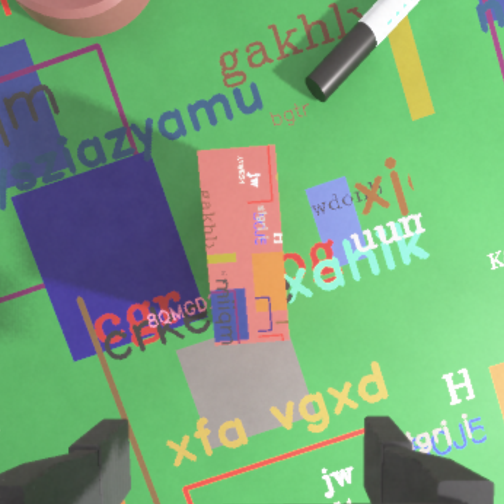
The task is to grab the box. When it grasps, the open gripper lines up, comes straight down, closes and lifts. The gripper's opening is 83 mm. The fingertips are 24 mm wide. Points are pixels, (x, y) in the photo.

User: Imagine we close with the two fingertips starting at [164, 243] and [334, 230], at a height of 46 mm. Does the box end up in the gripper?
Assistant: Yes.
